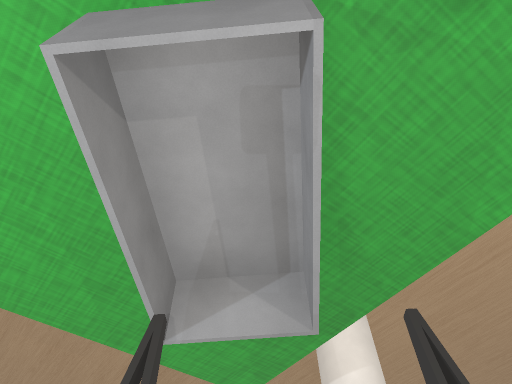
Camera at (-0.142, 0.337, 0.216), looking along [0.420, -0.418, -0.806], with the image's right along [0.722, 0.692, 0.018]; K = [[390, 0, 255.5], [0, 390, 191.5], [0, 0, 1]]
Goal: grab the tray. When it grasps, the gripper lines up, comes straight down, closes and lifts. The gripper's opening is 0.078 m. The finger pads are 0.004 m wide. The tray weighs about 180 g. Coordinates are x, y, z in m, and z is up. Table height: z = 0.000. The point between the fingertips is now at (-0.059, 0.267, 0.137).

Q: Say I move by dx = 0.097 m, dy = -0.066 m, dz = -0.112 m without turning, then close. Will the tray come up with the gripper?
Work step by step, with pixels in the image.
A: Open fingertips: (246, 282) and (352, 280)
Their height above the table: 0.025 m
Way in: clear.
The fingers overlap it by 0.032 m from their tips.
Width at the pads: 0.003 m
Once gripped, the pads press on it head-on.
Weight: about 180 g
Center of mass: (221, 190), 0.100 m horizontally from the middle of where it's gripped
The pads can hold that.
Answer: Yes.
